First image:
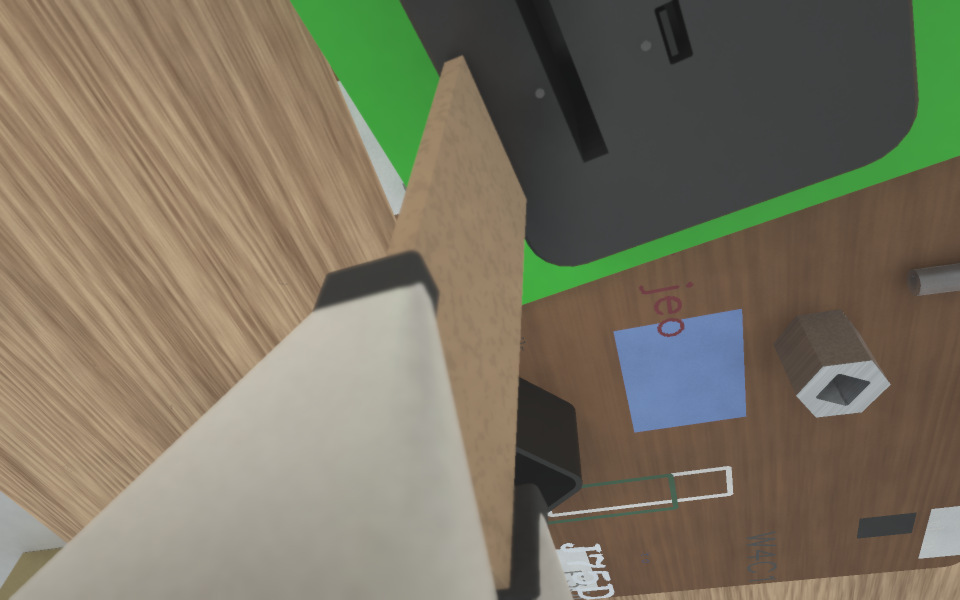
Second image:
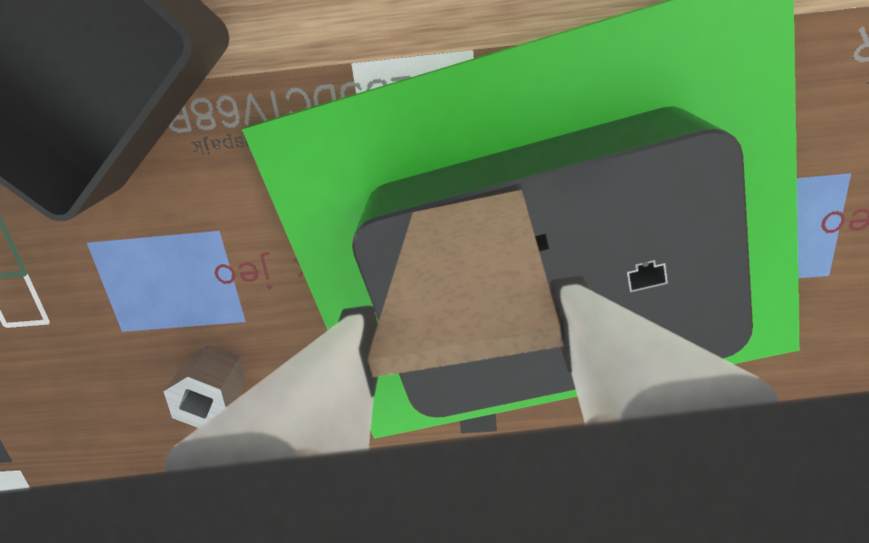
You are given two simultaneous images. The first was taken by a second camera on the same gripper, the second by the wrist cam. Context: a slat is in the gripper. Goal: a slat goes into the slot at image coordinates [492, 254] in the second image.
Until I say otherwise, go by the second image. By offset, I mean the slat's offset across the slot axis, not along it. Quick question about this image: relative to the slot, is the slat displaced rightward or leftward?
It's displaced leftward.
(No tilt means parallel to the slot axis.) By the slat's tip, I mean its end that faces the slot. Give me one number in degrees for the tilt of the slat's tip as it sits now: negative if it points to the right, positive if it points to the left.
-2°
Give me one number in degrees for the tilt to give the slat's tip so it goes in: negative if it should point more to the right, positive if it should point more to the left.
+2°
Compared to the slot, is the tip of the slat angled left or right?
Right.
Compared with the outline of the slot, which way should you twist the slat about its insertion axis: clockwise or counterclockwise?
Twist it counterclockwise.
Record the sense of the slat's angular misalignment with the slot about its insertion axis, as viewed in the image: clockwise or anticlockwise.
clockwise
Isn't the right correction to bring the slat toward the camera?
No
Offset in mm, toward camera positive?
19.4 mm
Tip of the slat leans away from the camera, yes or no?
Yes
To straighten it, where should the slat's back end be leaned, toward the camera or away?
It should be leaned away from the camera.
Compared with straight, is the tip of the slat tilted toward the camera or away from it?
The tip is tilted 3° away from the camera.
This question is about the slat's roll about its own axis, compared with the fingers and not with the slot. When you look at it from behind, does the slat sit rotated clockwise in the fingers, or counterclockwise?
counterclockwise
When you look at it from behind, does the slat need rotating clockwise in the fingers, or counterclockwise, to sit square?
clockwise
